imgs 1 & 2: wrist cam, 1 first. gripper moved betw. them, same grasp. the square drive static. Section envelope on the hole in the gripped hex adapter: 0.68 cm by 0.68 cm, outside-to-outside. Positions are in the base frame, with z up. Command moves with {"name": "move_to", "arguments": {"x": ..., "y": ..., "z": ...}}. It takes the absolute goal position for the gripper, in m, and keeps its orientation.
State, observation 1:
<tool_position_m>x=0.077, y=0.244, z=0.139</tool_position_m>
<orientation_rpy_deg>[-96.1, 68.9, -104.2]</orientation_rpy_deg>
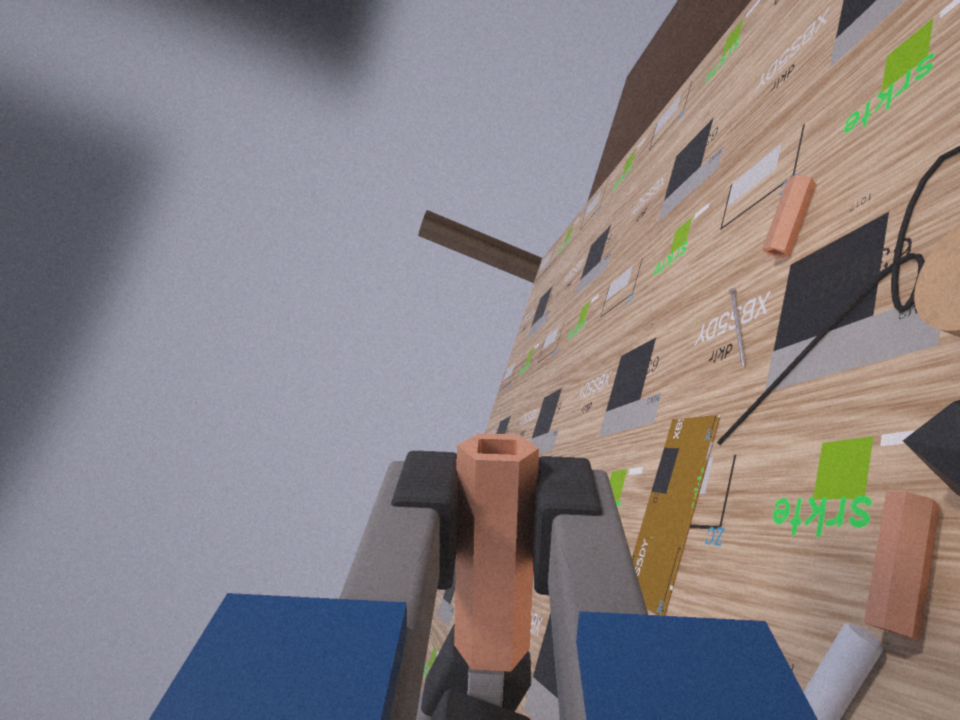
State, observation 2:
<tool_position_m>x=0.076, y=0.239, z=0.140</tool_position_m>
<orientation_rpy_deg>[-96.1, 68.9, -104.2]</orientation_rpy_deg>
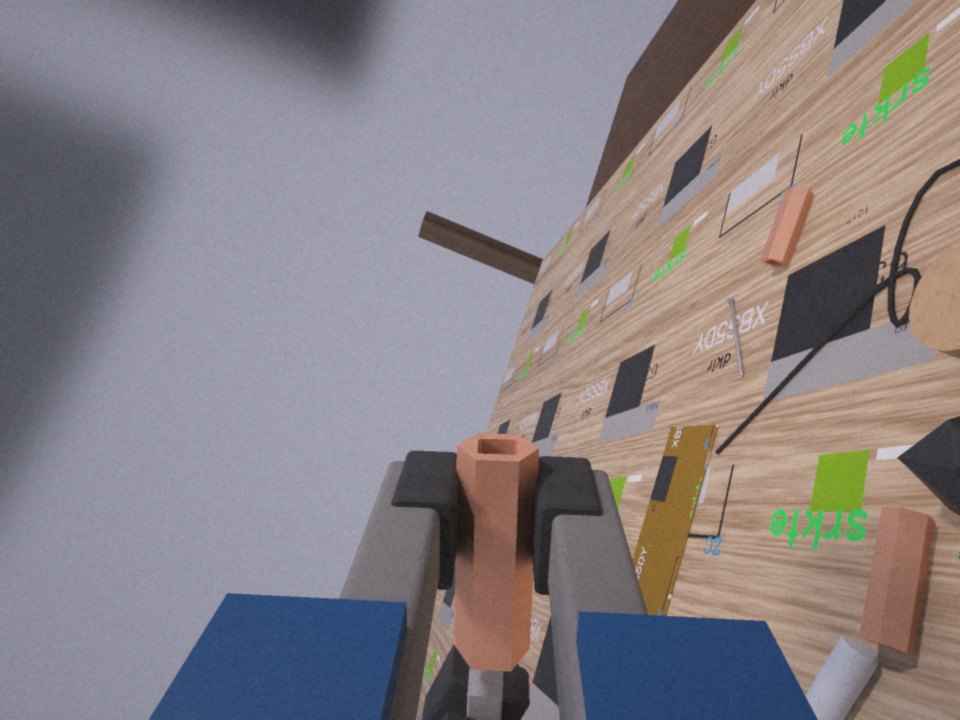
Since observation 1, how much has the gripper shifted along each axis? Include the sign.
x=-0.001, y=-0.005, z=0.001

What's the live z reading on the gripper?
0.140 m

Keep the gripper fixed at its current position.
{"name": "move_to", "arguments": {"x": 0.076, "y": 0.239, "z": 0.140}}
